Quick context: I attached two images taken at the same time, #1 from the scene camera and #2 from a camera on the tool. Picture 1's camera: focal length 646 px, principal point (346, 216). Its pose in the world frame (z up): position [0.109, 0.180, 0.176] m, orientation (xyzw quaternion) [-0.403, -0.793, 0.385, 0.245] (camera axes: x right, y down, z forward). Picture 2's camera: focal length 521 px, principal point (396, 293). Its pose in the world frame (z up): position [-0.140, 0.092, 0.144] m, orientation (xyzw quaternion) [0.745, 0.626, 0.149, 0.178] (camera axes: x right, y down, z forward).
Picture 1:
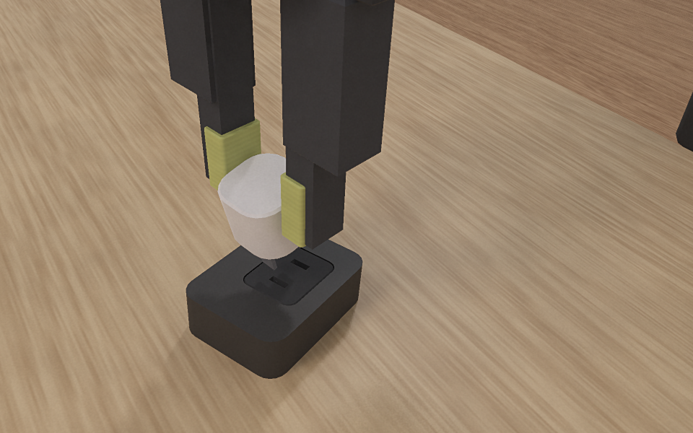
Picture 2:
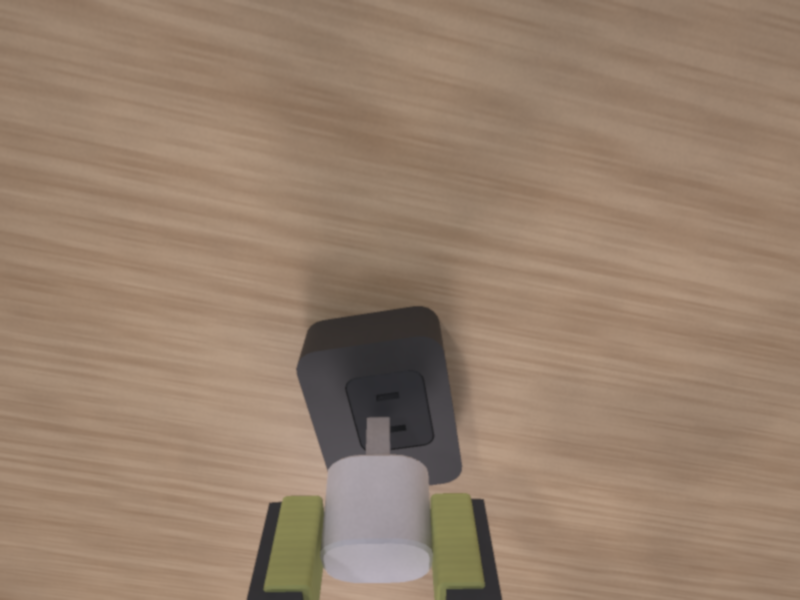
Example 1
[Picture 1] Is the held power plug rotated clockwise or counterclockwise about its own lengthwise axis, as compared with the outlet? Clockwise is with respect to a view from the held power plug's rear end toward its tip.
Clockwise

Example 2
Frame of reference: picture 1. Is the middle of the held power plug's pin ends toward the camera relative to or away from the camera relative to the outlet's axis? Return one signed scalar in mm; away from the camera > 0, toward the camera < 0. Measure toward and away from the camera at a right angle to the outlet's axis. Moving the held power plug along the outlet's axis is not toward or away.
2.1

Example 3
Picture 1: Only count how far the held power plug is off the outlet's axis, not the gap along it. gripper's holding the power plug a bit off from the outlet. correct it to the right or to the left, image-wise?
to the right

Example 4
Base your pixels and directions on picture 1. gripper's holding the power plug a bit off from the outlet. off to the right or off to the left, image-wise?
to the left

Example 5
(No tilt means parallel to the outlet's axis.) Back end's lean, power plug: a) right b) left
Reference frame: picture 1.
b

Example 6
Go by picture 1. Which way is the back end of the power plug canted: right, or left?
It's canted left.

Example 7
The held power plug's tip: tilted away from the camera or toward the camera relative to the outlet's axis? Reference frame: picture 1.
Away

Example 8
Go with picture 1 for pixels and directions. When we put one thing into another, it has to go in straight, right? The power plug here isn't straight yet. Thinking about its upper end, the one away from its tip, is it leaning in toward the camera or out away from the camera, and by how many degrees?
In toward the camera, 11 degrees.
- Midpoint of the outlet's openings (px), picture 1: (289, 273)
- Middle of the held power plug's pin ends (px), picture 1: (282, 254)
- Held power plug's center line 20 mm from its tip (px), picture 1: (272, 218)
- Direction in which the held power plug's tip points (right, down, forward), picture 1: [0.11, 0.67, 0.74]
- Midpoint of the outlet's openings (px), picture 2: (390, 413)
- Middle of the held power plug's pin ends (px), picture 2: (379, 430)
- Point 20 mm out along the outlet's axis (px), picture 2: (390, 461)
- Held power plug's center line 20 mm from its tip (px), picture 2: (378, 495)
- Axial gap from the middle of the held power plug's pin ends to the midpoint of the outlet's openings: 7.1 mm
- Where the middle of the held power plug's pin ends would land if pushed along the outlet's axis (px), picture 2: (379, 414)
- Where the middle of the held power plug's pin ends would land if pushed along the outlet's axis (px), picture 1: (282, 269)

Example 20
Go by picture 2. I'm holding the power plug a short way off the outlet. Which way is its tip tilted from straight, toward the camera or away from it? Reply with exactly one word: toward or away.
toward

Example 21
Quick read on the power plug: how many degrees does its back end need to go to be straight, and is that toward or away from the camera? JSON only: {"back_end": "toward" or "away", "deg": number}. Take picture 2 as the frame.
{"back_end": "toward", "deg": 16}
